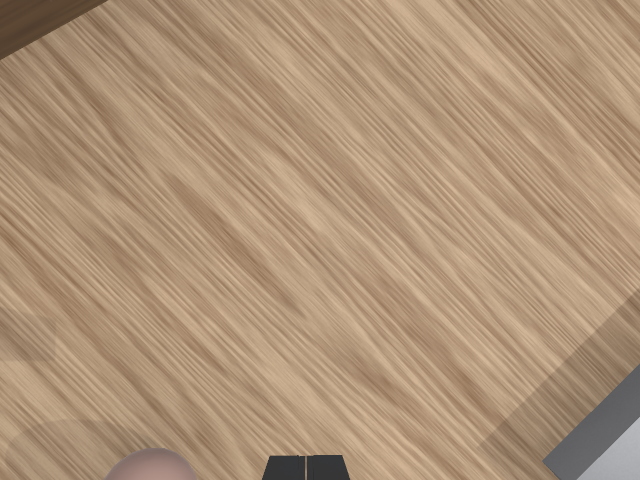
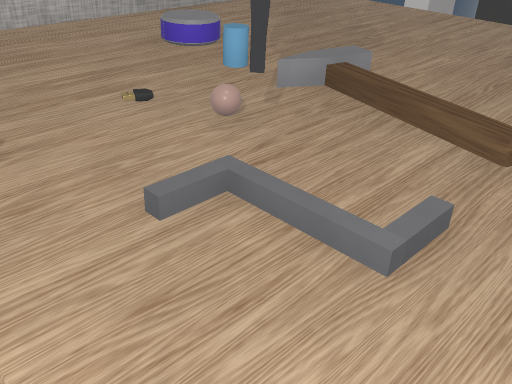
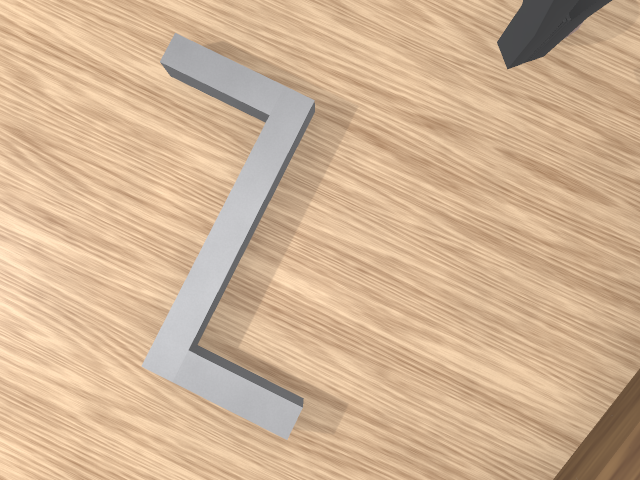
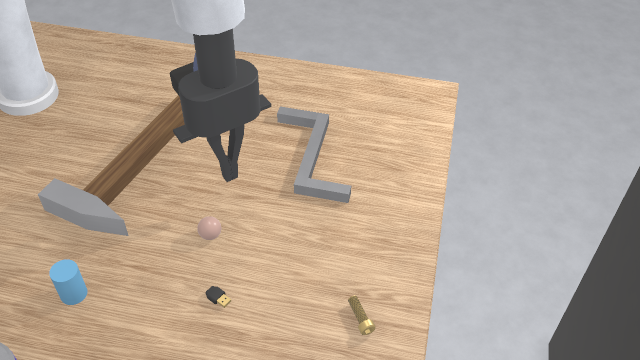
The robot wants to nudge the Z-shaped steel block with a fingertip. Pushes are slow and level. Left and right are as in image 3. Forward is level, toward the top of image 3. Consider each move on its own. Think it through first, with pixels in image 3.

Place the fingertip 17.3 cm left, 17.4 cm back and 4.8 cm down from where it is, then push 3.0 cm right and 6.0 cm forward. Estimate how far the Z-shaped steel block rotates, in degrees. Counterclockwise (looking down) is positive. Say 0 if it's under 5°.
Center of mass: [232, 232]
Path: [120, 455] to [186, 325]
Looking along the push, its line passes 0.1 cm right of the center of mass.
That leaves almost no lever to turn it.
Answer: 0

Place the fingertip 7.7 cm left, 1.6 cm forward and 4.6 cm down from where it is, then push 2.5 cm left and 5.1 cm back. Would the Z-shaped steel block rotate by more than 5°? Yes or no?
Center of mass: [232, 232]
Path: [324, 58] to [272, 160]
Looking along the push, its line passes 0.2 cm left of the center of mass.
That leaves almost no lever to turn it.
Answer: No

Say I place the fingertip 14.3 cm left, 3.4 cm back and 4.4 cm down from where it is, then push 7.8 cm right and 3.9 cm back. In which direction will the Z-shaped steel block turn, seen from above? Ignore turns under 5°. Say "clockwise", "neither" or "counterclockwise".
Center of mass: [232, 232]
Path: [187, 159] to [350, 239]
Looking along the push, its line passes 2.2 cm left of the center of mass.
Pushing on the left turns it clockwise.
Answer: clockwise

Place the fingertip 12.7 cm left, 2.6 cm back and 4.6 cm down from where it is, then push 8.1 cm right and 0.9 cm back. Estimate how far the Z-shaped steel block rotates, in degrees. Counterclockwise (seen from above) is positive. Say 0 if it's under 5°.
Center of mass: [232, 232]
Path: [222, 143] to [388, 162]
Looking along the push, its line passes 4.2 cm left of the center of mass.
Pushing on the left turns it clockwise.
Answer: -33
